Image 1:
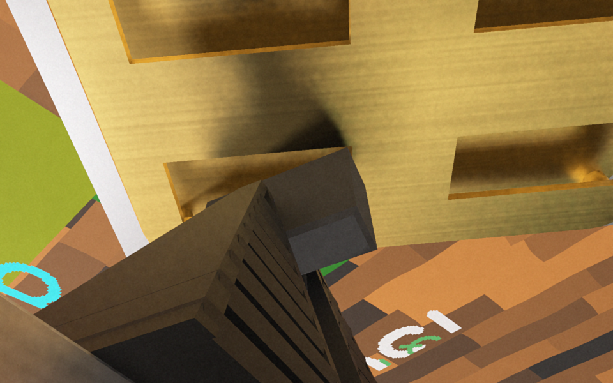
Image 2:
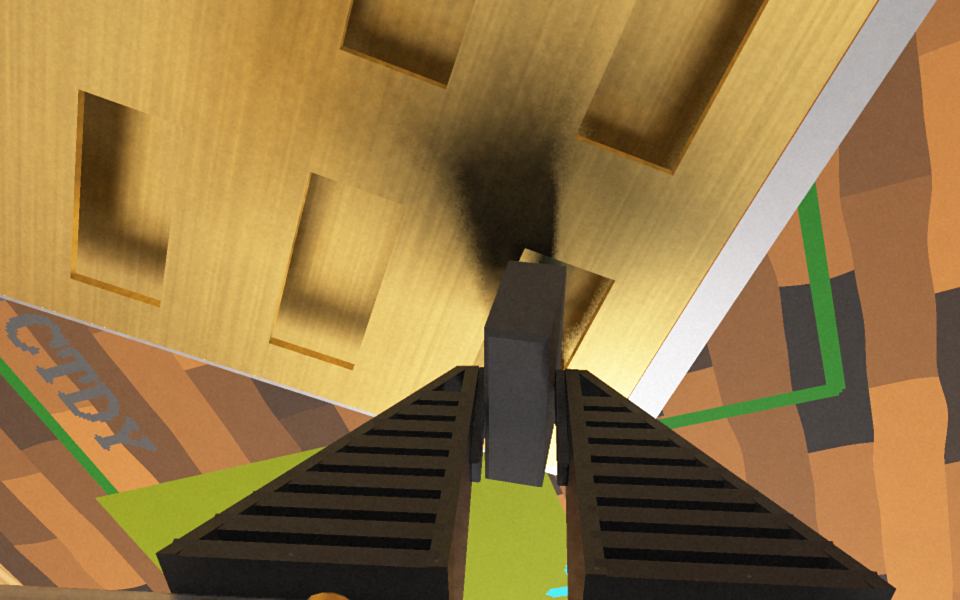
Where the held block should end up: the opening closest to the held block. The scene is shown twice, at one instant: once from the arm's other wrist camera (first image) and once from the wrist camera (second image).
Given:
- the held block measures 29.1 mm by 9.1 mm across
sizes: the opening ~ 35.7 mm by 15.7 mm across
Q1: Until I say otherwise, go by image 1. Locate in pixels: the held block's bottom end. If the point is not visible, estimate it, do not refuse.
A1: (285, 191)

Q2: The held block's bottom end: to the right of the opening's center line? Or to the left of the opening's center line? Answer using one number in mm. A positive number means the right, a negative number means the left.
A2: +4

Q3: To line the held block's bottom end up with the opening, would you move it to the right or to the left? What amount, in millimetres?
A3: 4 mm left

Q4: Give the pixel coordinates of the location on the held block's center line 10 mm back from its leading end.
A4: (283, 223)

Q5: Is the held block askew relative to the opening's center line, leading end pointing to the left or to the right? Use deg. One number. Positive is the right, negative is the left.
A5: +3

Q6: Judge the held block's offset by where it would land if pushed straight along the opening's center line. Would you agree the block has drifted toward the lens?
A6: Yes

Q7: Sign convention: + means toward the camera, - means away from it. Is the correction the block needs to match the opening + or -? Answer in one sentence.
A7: The correction is -.

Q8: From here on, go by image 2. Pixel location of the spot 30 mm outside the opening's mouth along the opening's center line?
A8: (522, 475)

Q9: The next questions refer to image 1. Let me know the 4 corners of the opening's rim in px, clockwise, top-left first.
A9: (162, 162), (352, 146), (353, 208), (182, 223)

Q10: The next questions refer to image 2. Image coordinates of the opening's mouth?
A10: (529, 346)

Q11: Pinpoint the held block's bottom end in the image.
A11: (535, 335)

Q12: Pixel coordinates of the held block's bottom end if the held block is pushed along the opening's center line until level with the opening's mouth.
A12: (535, 325)

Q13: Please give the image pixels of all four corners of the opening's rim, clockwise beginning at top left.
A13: (524, 248), (615, 280), (533, 429), (454, 403)

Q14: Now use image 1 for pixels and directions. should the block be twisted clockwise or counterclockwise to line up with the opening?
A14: clockwise

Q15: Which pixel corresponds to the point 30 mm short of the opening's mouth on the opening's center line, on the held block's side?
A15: (258, 313)

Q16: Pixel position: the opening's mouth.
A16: (263, 186)

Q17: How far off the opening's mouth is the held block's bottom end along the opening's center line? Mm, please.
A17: 3 mm

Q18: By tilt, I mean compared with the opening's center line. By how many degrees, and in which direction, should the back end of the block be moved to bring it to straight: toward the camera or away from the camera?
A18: 7°, away from the camera

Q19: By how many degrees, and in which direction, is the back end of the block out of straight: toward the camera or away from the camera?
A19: 7°, toward the camera

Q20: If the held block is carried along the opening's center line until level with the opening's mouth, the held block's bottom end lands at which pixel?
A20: (285, 182)

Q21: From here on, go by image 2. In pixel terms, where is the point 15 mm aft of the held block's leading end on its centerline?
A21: (520, 393)
